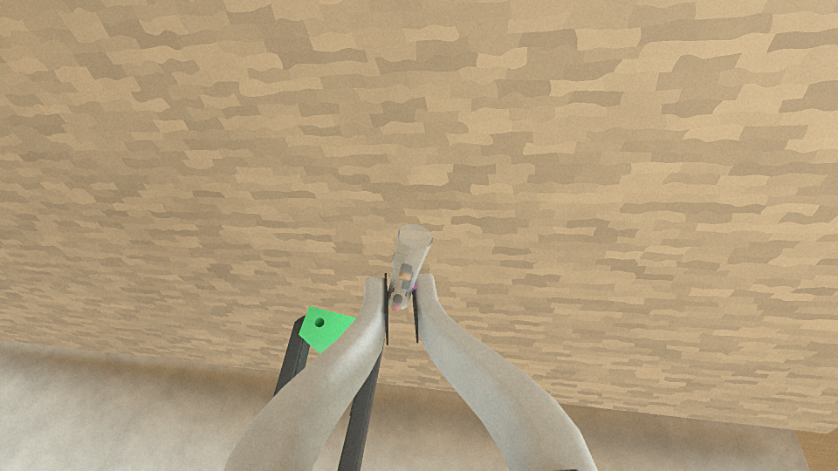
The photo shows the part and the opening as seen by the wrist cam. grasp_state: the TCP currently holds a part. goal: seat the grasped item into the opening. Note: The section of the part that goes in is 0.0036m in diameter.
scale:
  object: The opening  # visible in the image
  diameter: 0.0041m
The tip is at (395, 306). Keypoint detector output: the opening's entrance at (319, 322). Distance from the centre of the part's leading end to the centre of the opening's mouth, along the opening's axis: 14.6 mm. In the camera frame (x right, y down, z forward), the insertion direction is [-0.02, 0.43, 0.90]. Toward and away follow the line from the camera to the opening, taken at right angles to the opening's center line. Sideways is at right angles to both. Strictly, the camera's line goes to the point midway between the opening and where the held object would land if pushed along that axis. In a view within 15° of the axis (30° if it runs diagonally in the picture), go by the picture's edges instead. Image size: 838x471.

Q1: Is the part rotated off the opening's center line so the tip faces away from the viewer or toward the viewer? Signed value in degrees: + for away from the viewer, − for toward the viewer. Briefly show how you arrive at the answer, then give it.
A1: Tip at (395, 306)
50 mm back along its center line: (407, 263)
If it were straight, that would be at (391, 259)
The difference has a component of 10.1 px toward the viewer
At about 3.23 px/mm, that's 10.1 / 3.23 = 3.1 mm
Its rear end leans asin(3.1 / 50) = 4° that way, so its tip points away from the viewer
Answer: +4
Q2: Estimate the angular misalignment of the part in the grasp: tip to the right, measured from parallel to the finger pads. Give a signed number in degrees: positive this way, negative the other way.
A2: -5
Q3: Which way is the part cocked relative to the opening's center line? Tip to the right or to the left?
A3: Left
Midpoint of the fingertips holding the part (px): (399, 286)
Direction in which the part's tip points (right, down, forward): [-0.12, 0.40, 0.91]
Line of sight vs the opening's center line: 18 degrees
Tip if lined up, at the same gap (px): (312, 313)
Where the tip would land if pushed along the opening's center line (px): (396, 316)
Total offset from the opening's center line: 32.6 mm
